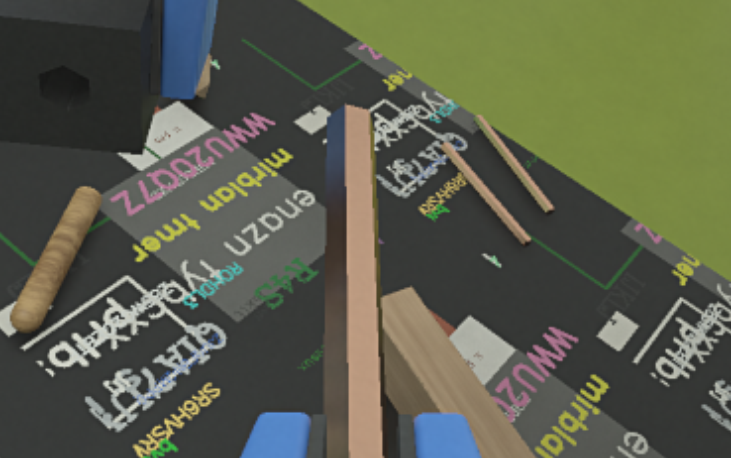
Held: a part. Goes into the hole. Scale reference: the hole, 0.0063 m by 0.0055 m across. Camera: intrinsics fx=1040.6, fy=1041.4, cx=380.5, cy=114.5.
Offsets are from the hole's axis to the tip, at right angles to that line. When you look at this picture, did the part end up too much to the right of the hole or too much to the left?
right
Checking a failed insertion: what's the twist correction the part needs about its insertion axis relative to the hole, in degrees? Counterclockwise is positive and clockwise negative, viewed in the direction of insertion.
-18°
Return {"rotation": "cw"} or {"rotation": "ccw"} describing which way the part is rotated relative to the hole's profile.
{"rotation": "ccw"}
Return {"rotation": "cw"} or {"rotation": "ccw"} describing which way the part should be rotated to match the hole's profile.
{"rotation": "cw"}
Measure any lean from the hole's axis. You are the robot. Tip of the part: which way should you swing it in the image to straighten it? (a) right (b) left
a
